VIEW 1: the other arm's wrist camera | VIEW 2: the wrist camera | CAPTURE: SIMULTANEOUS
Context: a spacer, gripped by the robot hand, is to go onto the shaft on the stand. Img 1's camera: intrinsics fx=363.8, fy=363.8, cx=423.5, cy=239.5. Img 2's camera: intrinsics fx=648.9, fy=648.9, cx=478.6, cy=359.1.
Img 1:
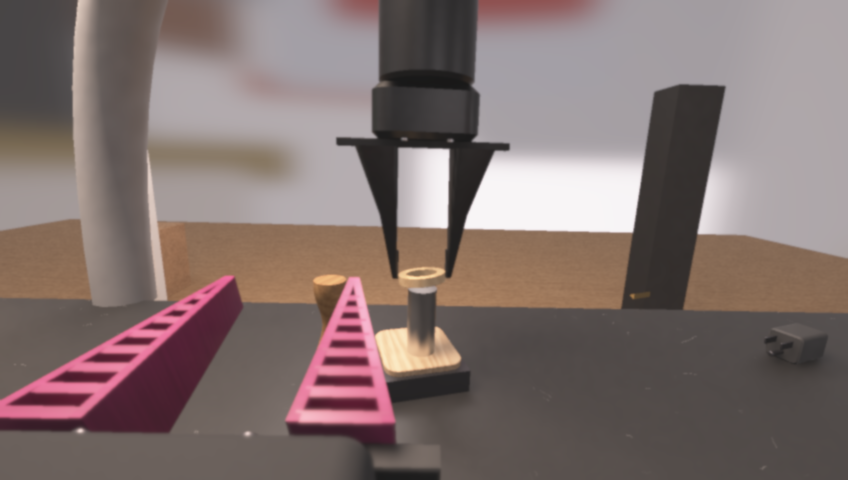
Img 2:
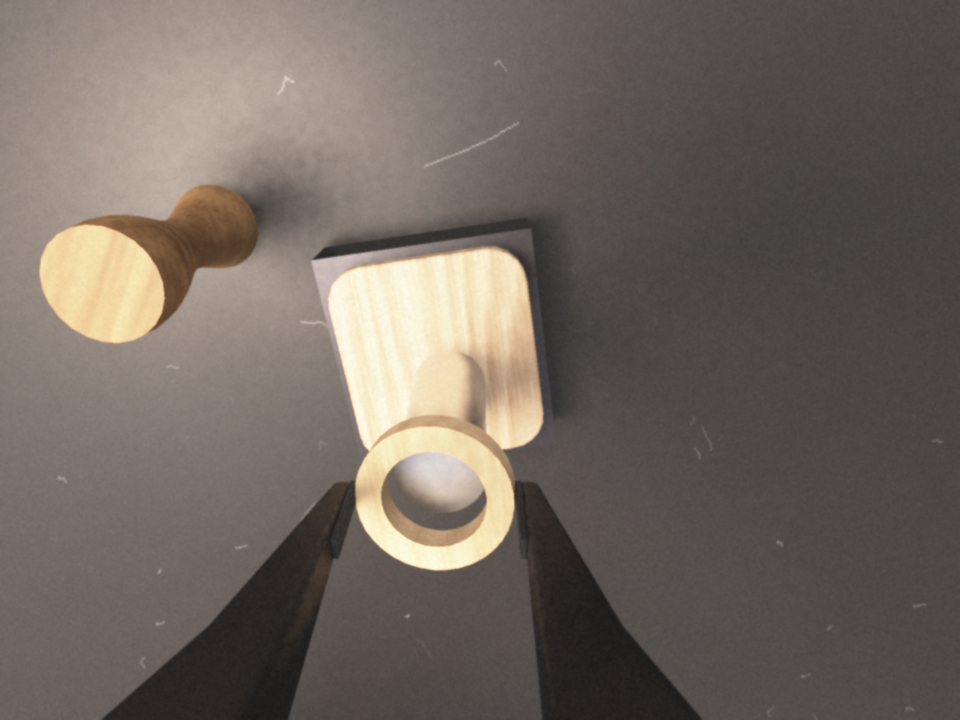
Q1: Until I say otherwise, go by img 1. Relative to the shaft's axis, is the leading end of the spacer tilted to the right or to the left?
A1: right
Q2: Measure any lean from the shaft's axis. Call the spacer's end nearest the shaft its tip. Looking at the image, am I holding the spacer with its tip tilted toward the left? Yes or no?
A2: No
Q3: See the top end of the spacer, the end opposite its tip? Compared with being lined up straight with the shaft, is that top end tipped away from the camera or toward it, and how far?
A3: Away from the camera, 4.0 degrees.
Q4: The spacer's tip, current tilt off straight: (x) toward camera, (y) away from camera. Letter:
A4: x
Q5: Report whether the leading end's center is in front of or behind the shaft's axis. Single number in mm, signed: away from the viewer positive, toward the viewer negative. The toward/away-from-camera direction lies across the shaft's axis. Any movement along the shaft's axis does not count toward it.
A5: 0
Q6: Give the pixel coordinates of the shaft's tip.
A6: [422, 288]
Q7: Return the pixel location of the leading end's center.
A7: [422, 281]
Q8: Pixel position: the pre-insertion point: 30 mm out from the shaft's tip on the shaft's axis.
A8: [423, 252]
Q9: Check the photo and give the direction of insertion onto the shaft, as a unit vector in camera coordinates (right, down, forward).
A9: [-0.03, 0.98, 0.21]
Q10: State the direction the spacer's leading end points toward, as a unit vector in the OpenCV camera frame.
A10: [0.08, 0.99, 0.14]
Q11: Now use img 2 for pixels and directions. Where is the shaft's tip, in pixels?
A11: [440, 474]
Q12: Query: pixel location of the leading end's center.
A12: [438, 485]
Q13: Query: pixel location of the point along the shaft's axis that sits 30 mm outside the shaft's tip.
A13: [433, 550]
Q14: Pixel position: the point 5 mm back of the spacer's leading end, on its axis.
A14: [435, 495]
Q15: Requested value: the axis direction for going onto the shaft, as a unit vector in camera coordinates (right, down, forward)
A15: [0.00, -0.38, 0.92]
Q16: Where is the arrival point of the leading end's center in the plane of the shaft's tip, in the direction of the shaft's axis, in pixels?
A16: [439, 473]
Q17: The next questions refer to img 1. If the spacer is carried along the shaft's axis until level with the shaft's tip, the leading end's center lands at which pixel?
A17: [422, 288]
